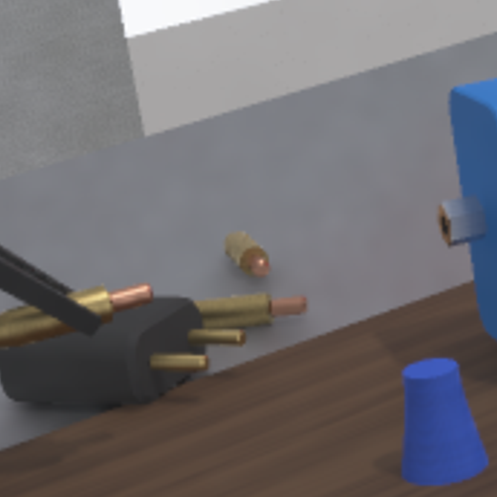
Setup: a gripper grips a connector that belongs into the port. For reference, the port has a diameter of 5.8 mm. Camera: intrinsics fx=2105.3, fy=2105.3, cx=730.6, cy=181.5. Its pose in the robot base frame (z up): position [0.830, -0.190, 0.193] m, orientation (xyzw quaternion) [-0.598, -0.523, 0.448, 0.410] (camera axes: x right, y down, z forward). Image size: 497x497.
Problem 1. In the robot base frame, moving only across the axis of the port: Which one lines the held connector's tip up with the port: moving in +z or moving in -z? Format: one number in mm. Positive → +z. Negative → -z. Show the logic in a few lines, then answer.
Move down in the image ≈ 0.0 mm, along [0.25, 0.11, -0.96]
Move away from the camera ≈ 1.0 mm, along [-0.89, -0.38, -0.28]
z: 0.0 × -0.96 + 1.0 × -0.28 = -0.3 mm
So: -0.3
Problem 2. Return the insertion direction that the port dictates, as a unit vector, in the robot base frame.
[-0.39, 0.92, 0.00]
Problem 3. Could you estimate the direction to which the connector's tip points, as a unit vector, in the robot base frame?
[-0.42, 0.91, 0.03]
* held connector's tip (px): (151, 291)
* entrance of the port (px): (444, 224)
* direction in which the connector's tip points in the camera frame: [0.88, -0.24, 0.42]
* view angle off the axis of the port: 74 degrees
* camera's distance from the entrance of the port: 56.9 cm
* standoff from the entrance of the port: 78.3 mm
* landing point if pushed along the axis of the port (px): (445, 224)
